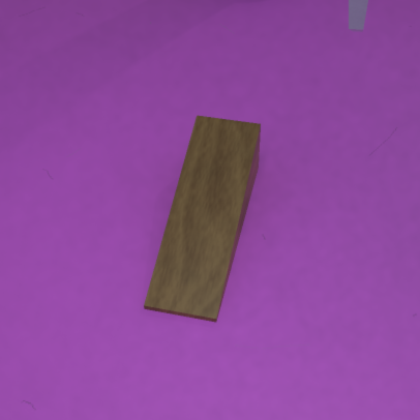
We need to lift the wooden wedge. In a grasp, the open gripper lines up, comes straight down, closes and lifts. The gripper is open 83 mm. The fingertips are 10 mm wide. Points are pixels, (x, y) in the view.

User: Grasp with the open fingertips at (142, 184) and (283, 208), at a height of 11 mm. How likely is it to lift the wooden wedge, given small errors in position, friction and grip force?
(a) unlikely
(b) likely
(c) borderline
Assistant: b
